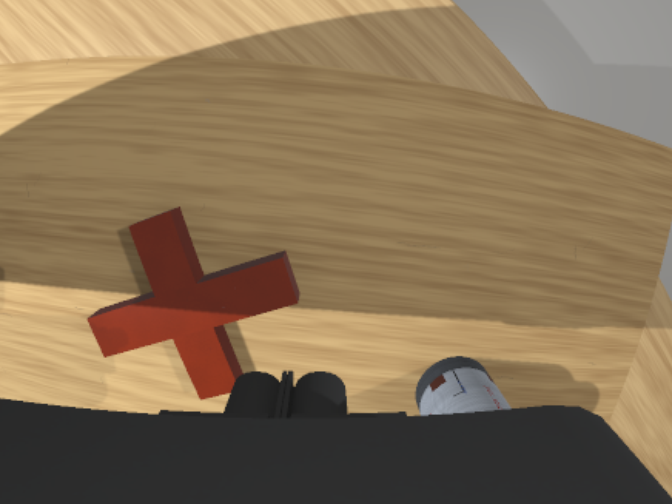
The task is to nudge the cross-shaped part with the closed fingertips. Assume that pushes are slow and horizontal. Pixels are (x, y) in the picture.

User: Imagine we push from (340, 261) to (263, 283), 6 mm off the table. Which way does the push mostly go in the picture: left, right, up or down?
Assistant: left

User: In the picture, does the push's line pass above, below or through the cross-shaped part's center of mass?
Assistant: Through it

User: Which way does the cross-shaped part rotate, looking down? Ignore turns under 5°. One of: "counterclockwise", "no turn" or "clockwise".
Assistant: no turn
